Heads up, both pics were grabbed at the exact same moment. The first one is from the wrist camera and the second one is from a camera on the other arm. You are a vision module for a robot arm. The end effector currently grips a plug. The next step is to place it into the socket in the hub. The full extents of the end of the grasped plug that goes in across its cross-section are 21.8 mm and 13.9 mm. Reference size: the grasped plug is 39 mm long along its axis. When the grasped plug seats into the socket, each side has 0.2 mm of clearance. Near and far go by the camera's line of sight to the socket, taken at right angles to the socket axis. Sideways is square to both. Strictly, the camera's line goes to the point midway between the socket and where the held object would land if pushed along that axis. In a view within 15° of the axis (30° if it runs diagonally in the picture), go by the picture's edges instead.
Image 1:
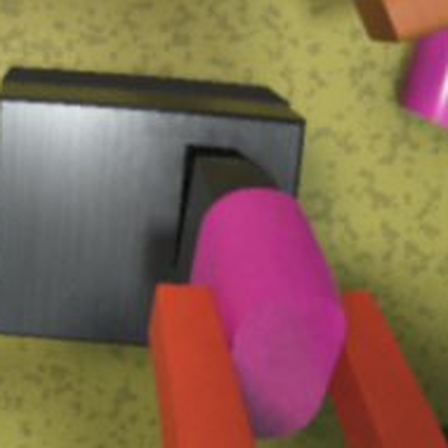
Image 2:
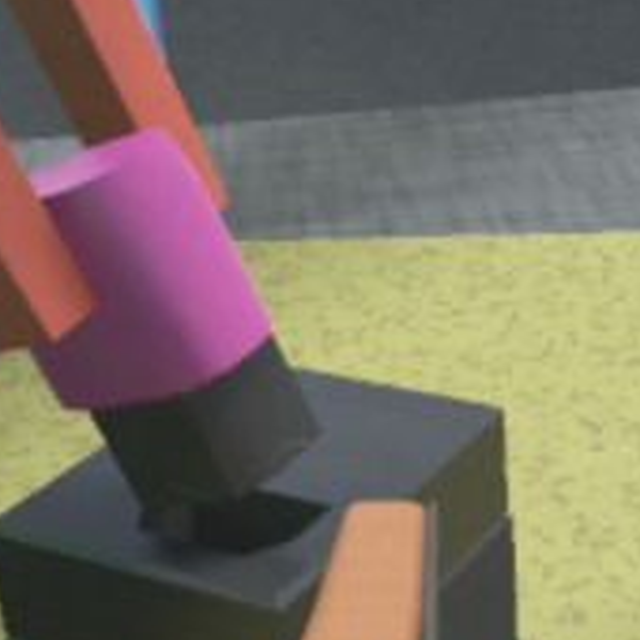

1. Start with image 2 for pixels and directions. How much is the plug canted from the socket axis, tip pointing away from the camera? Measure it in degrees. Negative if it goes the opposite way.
-7

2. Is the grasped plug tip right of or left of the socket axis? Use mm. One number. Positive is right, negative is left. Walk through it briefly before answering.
Tip at (223, 473), socket at (224, 515)
Gap along the axis ≈ 6.0 mm
Pushed straight in, it lands at (229, 517)
Its miss has a component of 4.9 px right
Scale that way ≈ 8.41 px/mm
Offset = 4.9 / 8.41 = 0.6 mm
Final answer: 0.6
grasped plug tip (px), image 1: (226, 214)
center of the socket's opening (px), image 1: (219, 210)
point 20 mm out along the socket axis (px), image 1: (236, 242)
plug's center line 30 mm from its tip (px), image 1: (266, 331)
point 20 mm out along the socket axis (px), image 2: (201, 362)
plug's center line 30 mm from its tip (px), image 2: (99, 244)
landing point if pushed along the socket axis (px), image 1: (221, 205)
